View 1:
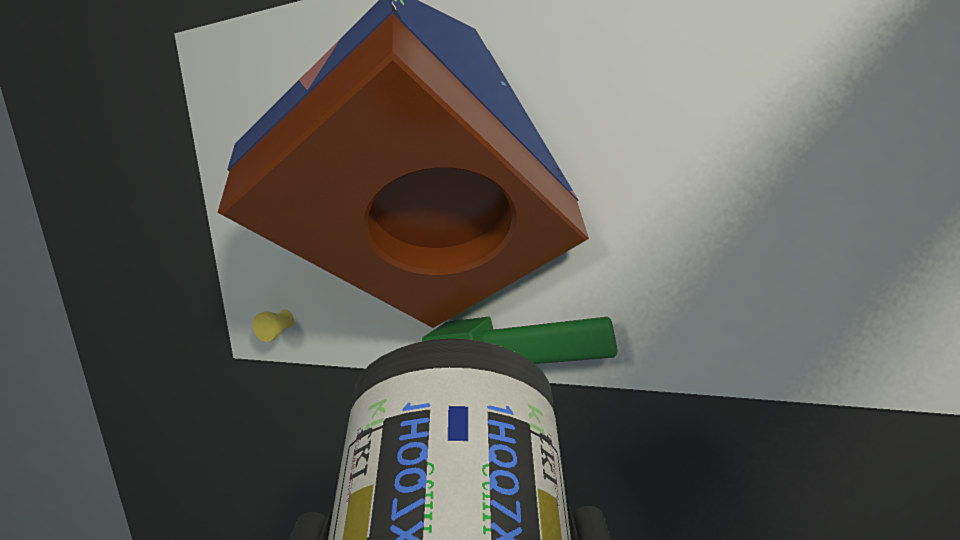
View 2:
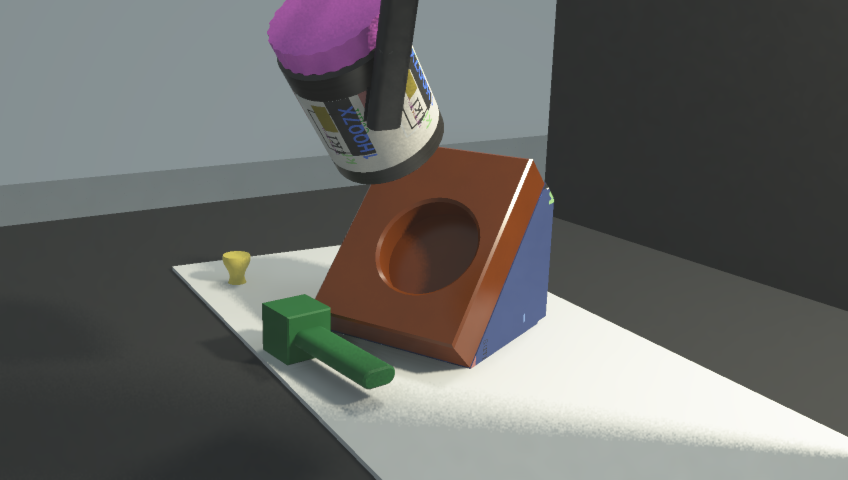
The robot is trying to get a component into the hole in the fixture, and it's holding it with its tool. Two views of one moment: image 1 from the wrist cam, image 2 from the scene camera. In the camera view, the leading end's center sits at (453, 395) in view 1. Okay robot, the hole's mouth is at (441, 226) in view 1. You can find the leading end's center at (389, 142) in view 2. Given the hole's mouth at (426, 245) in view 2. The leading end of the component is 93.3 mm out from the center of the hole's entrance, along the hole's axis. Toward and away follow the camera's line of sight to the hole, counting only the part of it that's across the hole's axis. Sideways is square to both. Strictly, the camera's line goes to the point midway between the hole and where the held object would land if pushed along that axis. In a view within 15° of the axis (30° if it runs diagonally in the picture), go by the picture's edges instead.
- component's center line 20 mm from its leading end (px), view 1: (452, 452)
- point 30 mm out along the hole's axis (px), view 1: (445, 277)
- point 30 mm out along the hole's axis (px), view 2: (408, 220)
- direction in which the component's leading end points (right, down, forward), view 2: [0.31, 0.61, 0.72]
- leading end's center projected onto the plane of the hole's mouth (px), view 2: (448, 229)
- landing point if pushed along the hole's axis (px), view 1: (437, 200)
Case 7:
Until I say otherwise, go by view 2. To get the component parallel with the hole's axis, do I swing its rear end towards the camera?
yes
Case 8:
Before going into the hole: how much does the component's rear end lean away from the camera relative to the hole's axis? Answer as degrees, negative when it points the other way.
5
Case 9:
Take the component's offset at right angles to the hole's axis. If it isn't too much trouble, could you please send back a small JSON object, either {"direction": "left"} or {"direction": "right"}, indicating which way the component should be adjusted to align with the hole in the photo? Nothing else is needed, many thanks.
{"direction": "left"}
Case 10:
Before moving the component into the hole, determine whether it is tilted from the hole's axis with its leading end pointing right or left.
left
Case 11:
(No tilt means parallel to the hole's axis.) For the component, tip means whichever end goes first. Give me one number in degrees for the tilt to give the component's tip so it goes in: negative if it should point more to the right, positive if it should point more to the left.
-6°
